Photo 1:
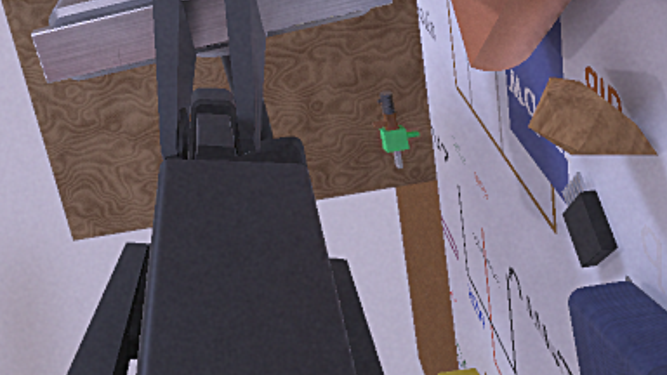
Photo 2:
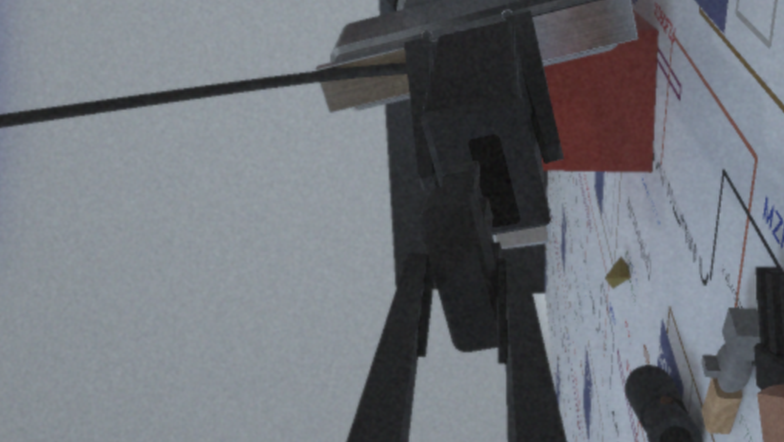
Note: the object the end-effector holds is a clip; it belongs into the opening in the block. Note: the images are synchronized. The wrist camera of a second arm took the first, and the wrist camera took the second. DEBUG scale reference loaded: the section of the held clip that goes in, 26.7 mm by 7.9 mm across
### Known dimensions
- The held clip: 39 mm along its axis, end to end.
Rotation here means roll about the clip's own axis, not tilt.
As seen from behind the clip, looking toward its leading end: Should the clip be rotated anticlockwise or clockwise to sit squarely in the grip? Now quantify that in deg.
17° clockwise
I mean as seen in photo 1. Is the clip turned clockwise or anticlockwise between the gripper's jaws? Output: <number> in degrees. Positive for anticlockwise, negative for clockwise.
-17
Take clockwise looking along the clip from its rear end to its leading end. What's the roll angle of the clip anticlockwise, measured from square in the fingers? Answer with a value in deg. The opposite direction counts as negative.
17
